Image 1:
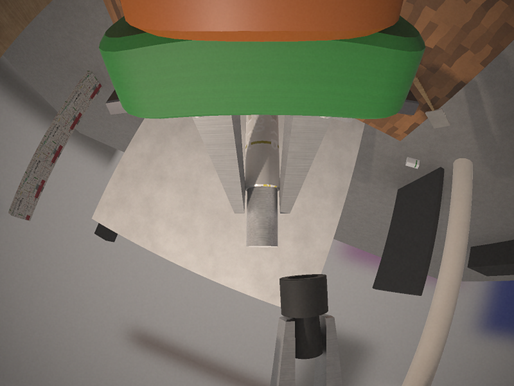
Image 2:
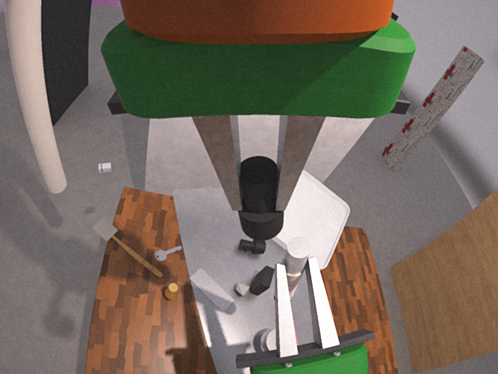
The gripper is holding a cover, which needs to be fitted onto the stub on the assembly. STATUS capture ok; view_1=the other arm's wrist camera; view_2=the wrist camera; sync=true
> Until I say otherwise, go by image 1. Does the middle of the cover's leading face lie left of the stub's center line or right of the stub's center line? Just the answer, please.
Right
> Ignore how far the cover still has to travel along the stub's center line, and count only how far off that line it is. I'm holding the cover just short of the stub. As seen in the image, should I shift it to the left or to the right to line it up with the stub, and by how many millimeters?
To the left, 21.8 mm
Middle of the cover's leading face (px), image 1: (302, 276)
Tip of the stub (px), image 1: (262, 246)
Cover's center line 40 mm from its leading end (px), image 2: (258, 177)
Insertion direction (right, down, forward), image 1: [0.01, -0.97, 0.24]
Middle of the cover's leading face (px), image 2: (262, 222)
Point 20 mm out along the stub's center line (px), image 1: (261, 285)
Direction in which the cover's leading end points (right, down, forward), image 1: [-0.05, -0.97, 0.23]
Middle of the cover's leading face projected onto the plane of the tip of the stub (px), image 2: (261, 235)
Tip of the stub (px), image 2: (299, 247)
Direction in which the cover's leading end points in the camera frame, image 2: [0.09, 0.65, 0.75]
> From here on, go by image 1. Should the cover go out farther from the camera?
No
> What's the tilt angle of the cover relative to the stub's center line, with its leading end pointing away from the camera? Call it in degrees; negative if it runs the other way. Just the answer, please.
-1
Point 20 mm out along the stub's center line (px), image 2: (303, 231)
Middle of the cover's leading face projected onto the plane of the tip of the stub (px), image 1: (302, 247)
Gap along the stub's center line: 16.7 mm
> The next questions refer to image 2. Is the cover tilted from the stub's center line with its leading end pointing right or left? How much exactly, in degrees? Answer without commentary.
Right, 4°
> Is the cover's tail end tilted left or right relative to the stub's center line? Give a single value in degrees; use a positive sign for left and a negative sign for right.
4
